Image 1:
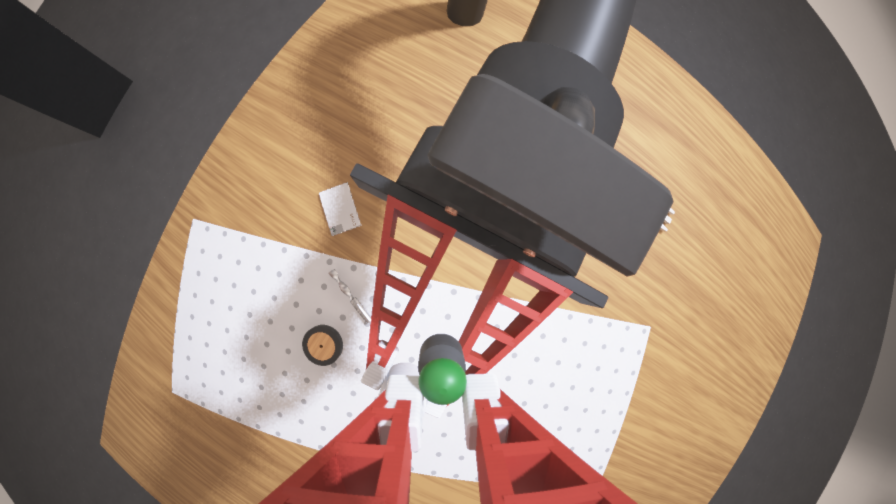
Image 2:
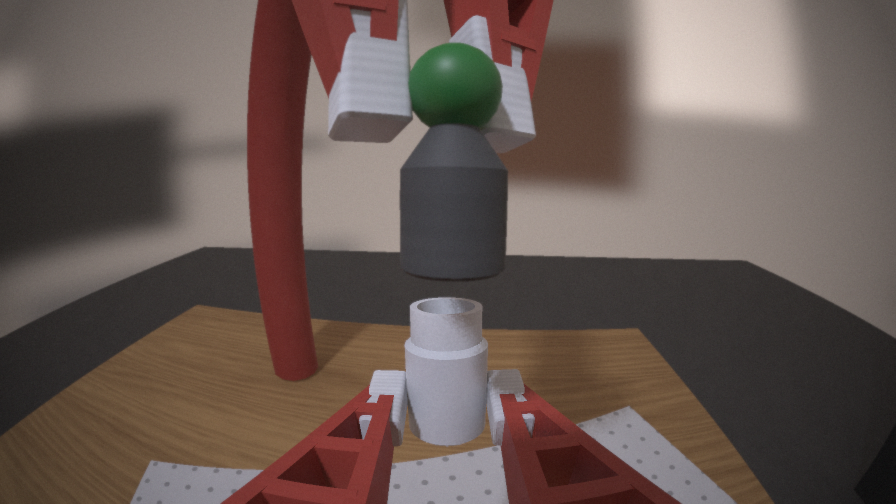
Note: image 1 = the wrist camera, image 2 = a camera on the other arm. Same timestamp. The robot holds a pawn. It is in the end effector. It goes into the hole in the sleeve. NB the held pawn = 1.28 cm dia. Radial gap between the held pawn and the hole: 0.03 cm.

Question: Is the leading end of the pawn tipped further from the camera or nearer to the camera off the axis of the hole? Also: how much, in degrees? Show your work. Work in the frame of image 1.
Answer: If it were straight, the pawn would be seen about 22° from end-on
It's seen about 18° from end-on
Its tail end leans 22 - 18 = 4° nearer to the camera, so its leading end points further from the camera
=> Further, 4°

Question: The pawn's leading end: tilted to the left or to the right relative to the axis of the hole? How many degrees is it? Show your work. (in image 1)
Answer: Leading end at [441, 353]
20 mm back along its center line: [442, 378]
If it were straight, that would be at [441, 382]
The difference has a component of 0.5 px to the right
At about 4.09 px/mm, that's 0.5 / 4.09 = 0.1 mm
Its tail end leans asin(0.1 / 20) = 0° that way
=> 0°

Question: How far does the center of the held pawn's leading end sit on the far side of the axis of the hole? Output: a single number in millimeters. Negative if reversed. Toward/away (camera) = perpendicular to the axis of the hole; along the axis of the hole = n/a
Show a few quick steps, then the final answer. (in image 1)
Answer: Image 1: leading end at [441, 353], hole at [398, 419]
Image 2: leading end at [452, 269], hole at [446, 305]
Let g be the gap along the axis, d the offset away from image 1's camera, and s the offset to the right in image 1
s ≈ 11.1 mm
In image 1 it looks -21.8 mm out along the axis: 0.54 g + 0.84 d - 0.06 s = -21.8
In image 2 it looks 4.5 mm out along the axis: 0.97 g + 0.25 d - 0.09 s = 4.5
Solving: g = 14.6 mm, d = -34.5 mm
=> -34.5

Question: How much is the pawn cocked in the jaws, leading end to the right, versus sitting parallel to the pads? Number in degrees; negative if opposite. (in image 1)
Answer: -1
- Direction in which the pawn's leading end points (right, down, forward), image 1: [-0.04, -0.03, 1.00]
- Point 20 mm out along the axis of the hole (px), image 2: [445, 218]
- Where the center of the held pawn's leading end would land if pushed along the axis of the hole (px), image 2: [453, 376]
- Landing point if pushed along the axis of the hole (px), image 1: [441, 337]
